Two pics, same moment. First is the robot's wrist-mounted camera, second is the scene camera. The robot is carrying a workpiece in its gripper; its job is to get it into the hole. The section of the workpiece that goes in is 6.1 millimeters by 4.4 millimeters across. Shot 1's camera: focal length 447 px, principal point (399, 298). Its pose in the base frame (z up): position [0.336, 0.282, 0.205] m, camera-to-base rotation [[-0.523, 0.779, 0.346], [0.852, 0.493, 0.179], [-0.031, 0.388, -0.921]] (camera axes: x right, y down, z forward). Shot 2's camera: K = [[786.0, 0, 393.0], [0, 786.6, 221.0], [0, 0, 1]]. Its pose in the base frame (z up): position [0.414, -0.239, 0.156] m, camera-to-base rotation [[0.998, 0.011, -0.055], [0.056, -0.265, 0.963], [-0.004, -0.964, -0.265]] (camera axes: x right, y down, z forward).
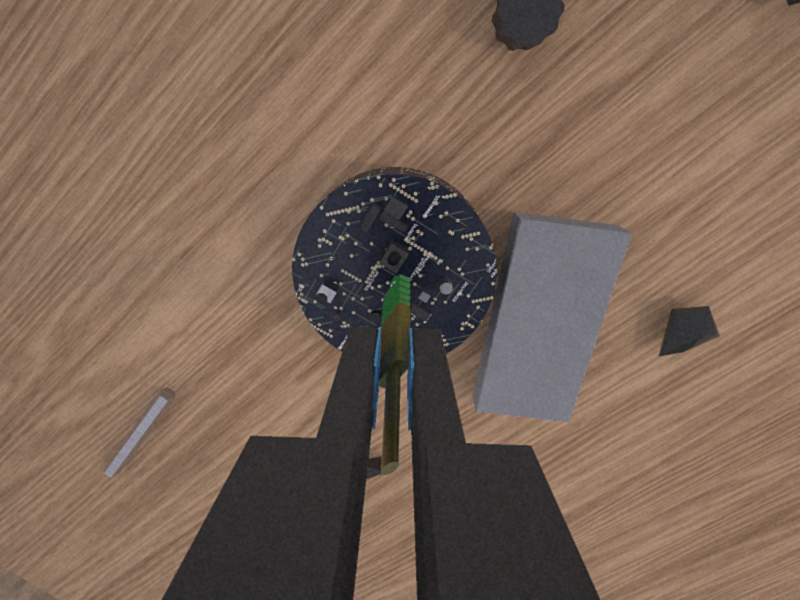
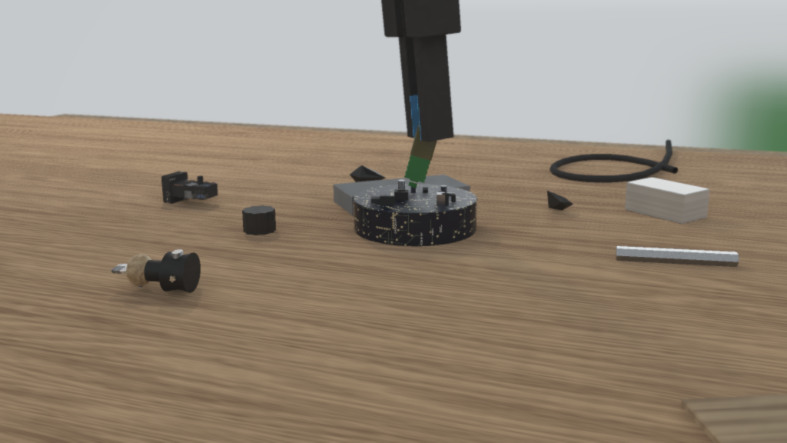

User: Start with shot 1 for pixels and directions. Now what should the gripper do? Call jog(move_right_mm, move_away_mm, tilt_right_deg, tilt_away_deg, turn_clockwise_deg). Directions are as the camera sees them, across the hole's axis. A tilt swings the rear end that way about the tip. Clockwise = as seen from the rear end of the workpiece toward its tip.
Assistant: jog(-2.3, -9.3, -3, -19, 3)

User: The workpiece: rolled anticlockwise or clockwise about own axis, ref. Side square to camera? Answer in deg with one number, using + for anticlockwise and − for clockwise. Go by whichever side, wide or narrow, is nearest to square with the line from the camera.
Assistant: -26

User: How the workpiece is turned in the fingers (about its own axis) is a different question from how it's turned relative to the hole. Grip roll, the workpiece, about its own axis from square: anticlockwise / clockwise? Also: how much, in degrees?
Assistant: 26° clockwise
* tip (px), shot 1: (396, 281)
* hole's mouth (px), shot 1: (393, 258)
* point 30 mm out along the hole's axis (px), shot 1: (390, 284)
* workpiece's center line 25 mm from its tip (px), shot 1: (395, 323)
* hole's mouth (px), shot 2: (401, 190)
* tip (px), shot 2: (412, 186)
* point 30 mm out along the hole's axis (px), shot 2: (401, 148)
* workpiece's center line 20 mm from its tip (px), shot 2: (419, 159)
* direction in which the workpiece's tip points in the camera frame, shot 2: [-0.27, 0.96, 0.10]
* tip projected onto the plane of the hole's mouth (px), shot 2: (412, 188)
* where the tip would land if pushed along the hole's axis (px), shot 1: (396, 280)
